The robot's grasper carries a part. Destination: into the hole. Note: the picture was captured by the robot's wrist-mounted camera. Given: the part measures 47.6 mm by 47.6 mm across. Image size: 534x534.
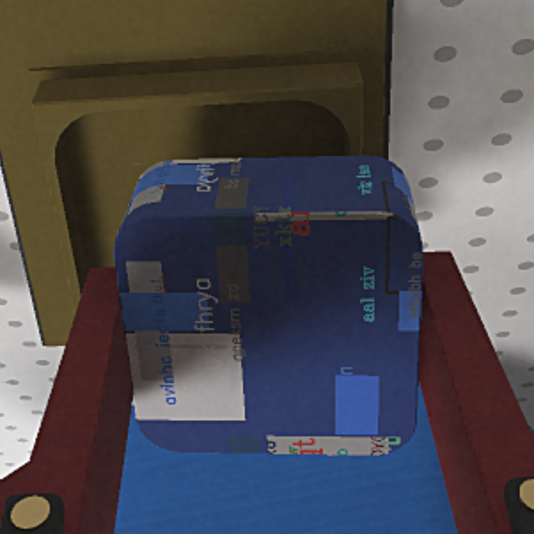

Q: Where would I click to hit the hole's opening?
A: [208, 230]
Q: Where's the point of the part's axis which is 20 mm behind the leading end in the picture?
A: [269, 342]
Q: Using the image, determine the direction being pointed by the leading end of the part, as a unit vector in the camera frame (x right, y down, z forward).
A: [0.09, -0.44, 0.89]
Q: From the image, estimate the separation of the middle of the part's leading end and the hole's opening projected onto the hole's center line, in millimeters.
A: 11.3 mm
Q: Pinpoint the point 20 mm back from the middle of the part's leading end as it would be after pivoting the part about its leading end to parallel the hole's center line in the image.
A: [278, 351]
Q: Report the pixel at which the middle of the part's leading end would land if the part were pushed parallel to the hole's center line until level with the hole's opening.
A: [271, 239]
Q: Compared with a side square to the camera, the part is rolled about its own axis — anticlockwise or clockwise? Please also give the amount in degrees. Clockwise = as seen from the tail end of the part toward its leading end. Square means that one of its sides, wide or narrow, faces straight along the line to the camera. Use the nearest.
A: Anticlockwise, 5.3°
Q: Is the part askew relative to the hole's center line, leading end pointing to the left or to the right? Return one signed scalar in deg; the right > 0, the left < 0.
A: +4.2
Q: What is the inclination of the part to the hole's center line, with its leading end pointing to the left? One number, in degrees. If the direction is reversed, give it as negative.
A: -4.2
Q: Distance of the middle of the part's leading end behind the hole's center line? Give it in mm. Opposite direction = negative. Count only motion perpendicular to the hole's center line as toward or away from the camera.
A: +2.0
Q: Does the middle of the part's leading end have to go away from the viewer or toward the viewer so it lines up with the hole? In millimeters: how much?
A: Toward, 2.0 mm
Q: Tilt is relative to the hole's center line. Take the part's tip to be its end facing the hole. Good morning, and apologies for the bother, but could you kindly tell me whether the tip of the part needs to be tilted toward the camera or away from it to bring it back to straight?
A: Toward
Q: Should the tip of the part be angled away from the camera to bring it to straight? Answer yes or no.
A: no
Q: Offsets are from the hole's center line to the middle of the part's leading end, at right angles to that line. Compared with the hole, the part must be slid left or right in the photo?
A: Left
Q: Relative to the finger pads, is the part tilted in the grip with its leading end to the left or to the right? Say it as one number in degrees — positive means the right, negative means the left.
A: +3.9
